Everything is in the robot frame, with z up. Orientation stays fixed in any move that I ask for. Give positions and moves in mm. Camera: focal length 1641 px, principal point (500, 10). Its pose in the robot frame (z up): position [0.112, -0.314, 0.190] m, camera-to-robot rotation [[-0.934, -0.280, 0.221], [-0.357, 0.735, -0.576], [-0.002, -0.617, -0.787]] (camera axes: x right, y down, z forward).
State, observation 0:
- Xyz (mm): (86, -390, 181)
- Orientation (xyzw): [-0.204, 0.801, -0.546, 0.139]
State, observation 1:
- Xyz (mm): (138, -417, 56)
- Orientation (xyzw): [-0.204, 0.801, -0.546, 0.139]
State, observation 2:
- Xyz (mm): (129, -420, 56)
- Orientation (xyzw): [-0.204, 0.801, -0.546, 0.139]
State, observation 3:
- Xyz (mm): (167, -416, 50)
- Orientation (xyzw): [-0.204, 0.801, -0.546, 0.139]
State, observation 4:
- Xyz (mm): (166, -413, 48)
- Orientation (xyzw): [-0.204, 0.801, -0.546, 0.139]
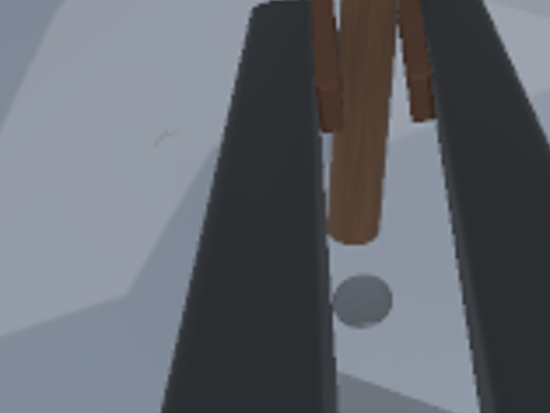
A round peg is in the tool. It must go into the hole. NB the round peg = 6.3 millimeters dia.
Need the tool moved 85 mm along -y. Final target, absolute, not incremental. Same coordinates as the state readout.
(166, -498, 48)
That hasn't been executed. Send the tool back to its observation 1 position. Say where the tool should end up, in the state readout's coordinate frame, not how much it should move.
(138, -417, 56)
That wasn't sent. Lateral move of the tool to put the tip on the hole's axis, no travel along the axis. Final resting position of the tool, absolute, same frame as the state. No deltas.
(164, -409, 48)
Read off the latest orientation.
[-0.204, 0.801, -0.546, 0.139]
